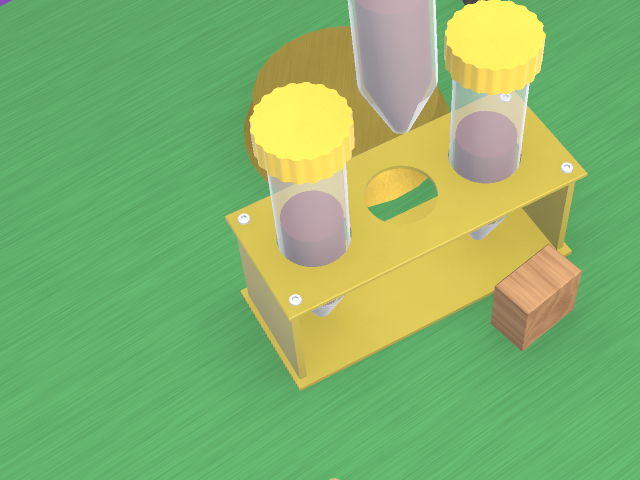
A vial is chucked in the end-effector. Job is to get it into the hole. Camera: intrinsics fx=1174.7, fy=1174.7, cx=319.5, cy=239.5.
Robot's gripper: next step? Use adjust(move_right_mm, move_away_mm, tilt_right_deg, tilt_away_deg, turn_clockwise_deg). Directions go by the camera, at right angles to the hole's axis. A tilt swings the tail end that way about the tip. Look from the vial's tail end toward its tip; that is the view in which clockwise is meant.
adjust(-0.2, -0.3, 3, -1, 0)
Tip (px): [401, 126]
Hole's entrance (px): [400, 194]
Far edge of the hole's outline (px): [400, 165]

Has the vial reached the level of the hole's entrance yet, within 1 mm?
No
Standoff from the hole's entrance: 37.9 mm
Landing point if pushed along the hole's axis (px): [401, 193]
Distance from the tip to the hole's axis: 0.4 mm
